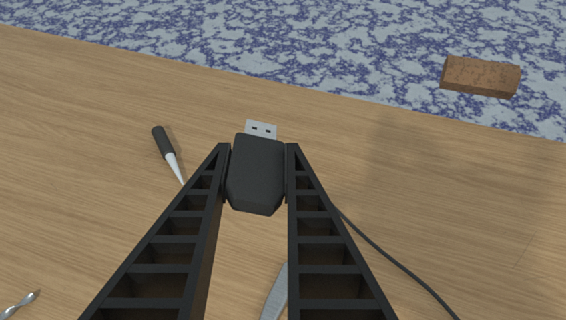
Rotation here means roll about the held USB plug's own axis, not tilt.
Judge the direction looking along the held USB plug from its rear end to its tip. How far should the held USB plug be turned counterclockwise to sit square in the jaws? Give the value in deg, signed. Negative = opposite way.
15
